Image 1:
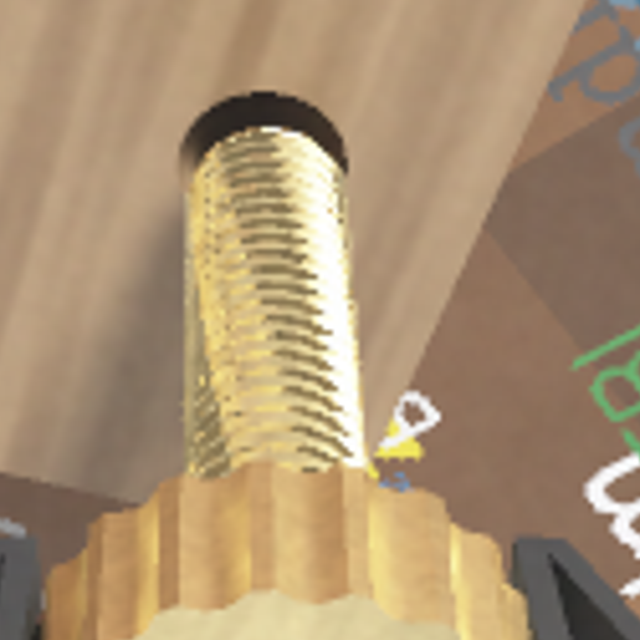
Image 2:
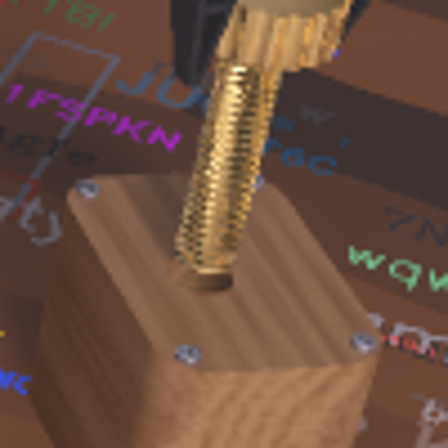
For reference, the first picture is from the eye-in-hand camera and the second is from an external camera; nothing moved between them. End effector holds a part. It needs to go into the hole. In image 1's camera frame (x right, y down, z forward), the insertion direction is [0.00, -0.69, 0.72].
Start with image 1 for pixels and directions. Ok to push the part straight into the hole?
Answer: Yes. It's lined up and straight, so push it straight in.
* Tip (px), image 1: (266,193)
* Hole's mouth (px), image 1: (262,167)
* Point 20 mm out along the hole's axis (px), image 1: (266,320)
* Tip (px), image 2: (203,258)
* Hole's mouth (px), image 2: (199,274)
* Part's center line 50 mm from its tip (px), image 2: (260,26)
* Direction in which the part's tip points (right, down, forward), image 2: [-0.12, 0.77, 0.63]
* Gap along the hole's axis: 4.0 mm
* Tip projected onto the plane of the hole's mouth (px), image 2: (199,275)
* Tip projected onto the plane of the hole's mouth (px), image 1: (266,165)
